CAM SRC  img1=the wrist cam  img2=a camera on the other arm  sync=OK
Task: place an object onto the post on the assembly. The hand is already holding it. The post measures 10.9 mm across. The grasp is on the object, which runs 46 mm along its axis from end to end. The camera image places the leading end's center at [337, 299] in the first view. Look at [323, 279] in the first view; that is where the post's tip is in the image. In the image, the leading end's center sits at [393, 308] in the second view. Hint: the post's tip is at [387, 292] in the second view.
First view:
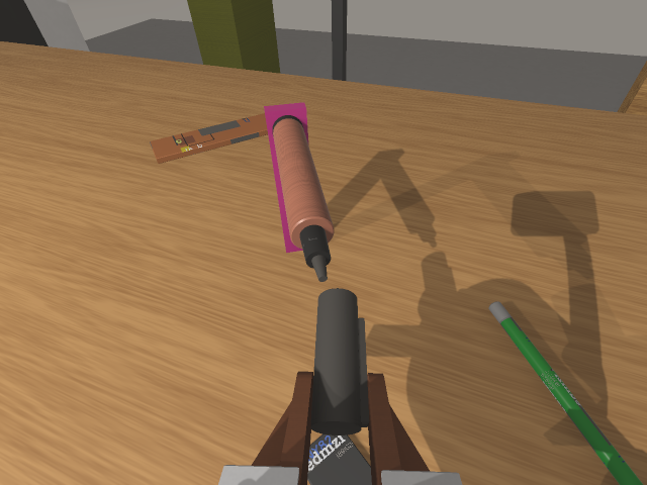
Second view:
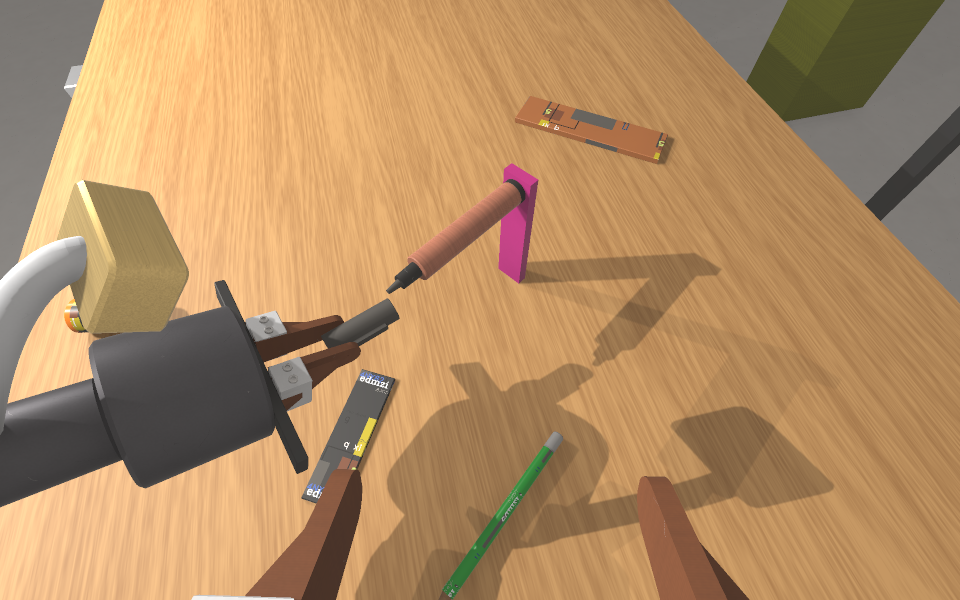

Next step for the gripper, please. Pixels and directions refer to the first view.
Swing the object's rear end 13° to the right, pivoting on its leading end. Shift the object 4 mm to the left and 12 mm toward the viewer. Then slide it straight on.
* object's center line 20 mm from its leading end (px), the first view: [337, 347]
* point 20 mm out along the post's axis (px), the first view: [333, 325]
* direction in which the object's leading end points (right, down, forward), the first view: [0.03, -0.74, 0.67]
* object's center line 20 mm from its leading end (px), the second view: [365, 324]
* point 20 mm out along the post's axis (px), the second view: [362, 312]
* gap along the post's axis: 2 mm
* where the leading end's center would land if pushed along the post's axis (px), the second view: [395, 306]
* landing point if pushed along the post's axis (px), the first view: [336, 295]
